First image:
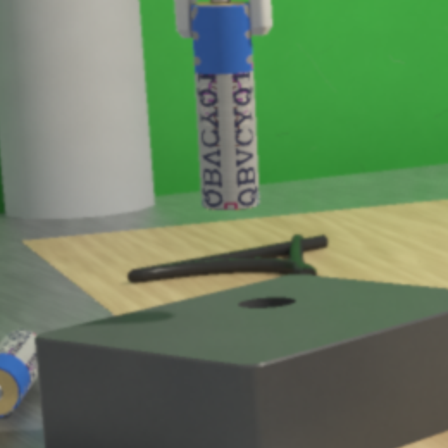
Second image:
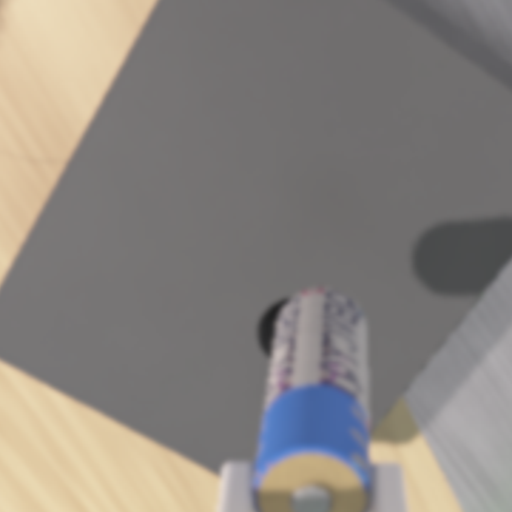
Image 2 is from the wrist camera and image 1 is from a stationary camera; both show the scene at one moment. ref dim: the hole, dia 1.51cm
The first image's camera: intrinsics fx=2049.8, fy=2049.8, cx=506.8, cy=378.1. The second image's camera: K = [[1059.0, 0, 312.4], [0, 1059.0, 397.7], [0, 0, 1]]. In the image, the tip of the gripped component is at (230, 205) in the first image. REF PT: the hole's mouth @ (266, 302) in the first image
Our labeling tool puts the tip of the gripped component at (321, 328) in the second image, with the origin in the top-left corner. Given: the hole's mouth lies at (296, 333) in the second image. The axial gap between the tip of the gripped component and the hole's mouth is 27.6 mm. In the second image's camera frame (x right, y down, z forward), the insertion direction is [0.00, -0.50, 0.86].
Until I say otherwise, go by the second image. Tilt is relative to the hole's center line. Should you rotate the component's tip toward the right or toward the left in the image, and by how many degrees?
Toward the left, 2°
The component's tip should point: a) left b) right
a
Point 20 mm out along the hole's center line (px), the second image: (295, 385)
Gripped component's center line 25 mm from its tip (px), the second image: (317, 401)
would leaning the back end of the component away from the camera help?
yes
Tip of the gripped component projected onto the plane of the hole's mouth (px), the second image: (320, 261)
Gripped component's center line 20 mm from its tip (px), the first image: (226, 125)
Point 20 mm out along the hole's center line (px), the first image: (261, 226)
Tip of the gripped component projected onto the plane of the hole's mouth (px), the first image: (238, 314)
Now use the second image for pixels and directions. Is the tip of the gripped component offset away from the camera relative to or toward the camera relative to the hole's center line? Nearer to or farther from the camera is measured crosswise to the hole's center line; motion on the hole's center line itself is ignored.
Toward
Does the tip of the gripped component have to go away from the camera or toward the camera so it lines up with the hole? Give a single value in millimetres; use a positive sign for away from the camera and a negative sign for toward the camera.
15
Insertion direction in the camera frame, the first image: [0.04, 0.97, 0.22]
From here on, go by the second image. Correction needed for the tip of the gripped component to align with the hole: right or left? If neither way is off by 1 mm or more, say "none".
Left
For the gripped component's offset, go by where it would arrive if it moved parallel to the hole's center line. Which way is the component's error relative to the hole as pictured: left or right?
Right
